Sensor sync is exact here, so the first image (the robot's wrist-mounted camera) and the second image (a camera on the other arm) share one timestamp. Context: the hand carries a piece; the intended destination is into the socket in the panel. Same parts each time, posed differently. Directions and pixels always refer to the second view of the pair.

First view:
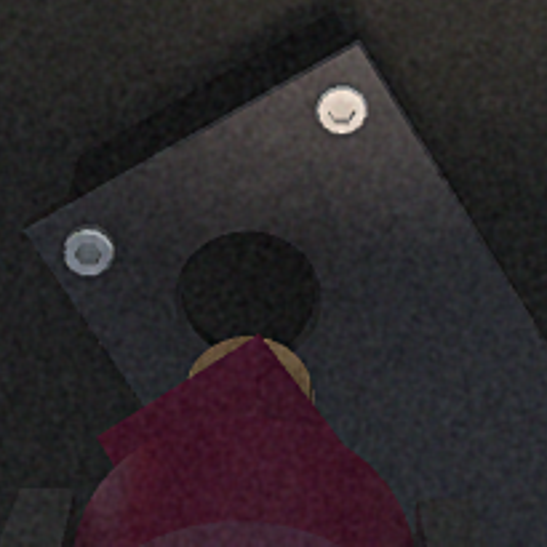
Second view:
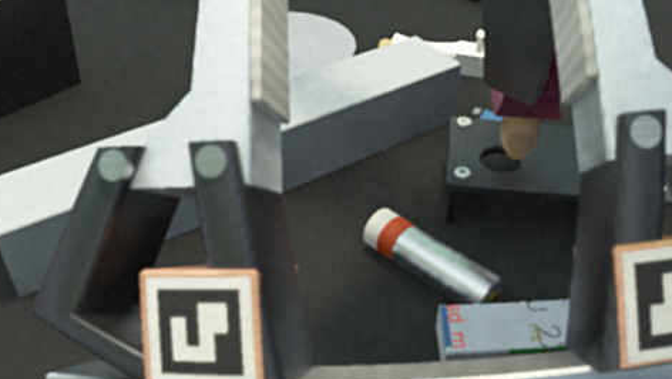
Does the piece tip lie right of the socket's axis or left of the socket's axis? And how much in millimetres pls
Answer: right, 5.1 mm

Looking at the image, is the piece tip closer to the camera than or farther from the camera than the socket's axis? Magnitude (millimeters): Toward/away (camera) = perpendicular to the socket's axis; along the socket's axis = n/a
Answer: closer, 1.9 mm

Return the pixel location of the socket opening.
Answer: [501, 158]

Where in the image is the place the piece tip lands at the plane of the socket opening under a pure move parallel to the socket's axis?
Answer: [514, 164]

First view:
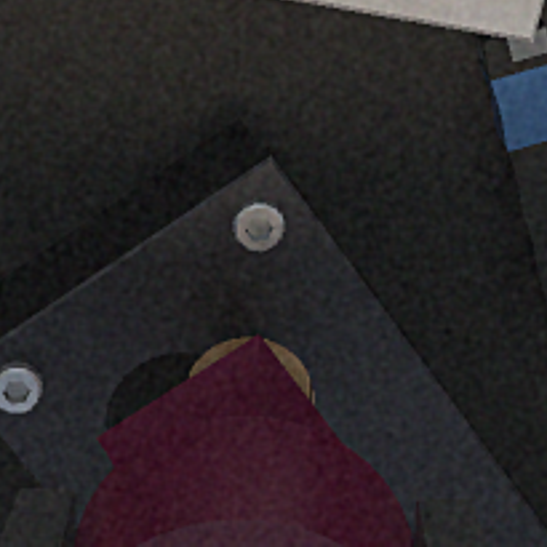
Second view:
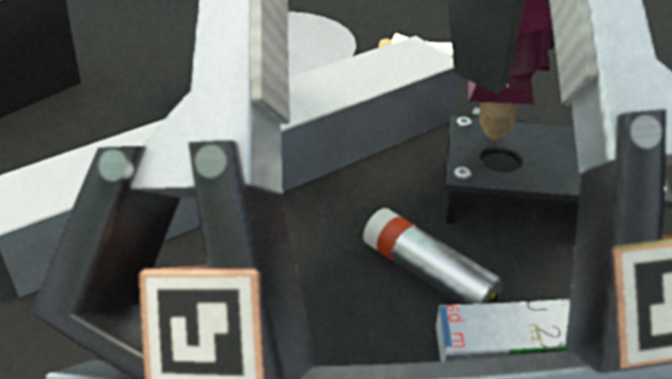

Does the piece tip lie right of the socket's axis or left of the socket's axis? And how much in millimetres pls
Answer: left, 3.5 mm

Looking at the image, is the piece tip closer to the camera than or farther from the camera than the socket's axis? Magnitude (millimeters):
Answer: farther, 10.5 mm

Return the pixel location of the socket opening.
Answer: [501, 158]

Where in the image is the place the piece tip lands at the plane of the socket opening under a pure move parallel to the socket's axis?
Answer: [494, 141]

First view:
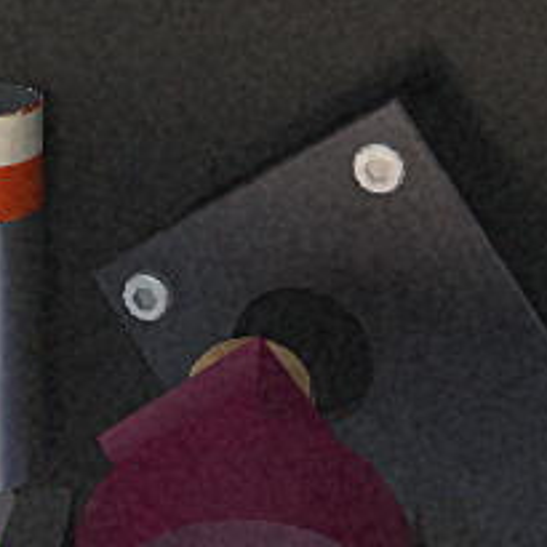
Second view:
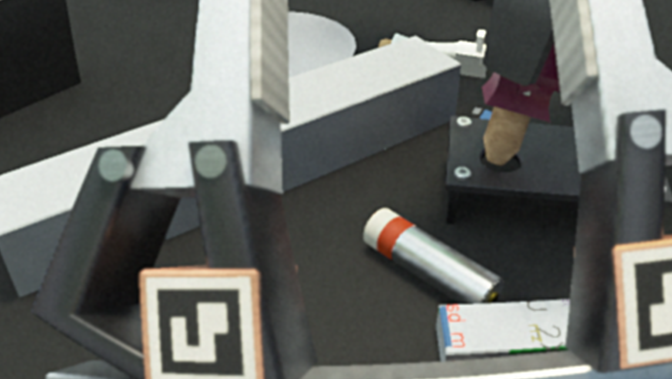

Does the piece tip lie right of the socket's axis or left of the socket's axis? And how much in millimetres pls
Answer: left, 1.9 mm

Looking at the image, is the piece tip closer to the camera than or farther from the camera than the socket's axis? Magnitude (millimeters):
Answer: closer, 5.0 mm

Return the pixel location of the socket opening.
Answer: [501, 158]

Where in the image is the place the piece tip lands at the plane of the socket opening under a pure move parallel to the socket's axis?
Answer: [494, 165]

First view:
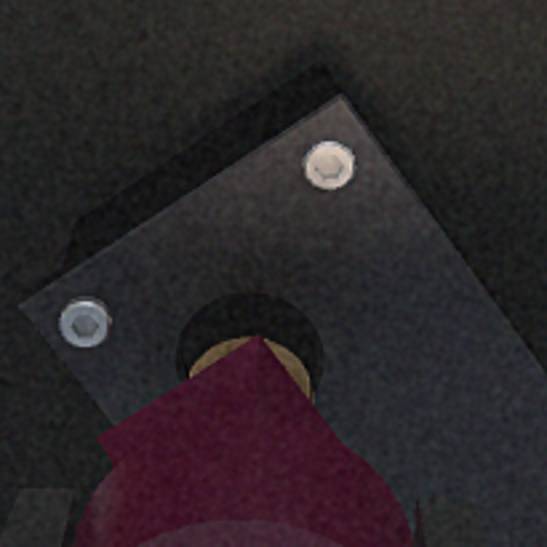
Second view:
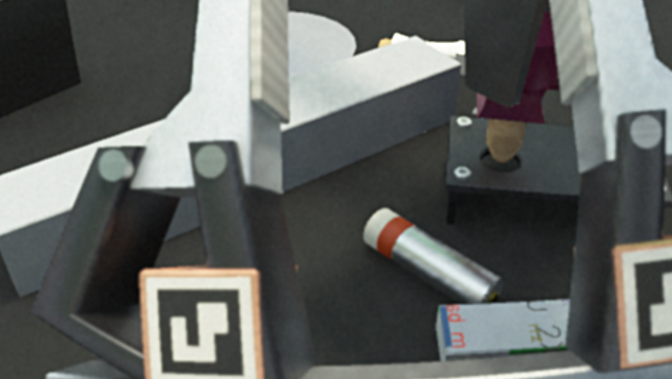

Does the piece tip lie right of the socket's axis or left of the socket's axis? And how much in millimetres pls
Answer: 0.0 mm

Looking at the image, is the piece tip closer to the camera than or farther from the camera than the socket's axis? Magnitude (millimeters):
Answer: 0.0 mm

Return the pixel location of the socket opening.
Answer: [501, 158]

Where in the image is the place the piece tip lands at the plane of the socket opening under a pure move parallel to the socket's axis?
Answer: [501, 158]
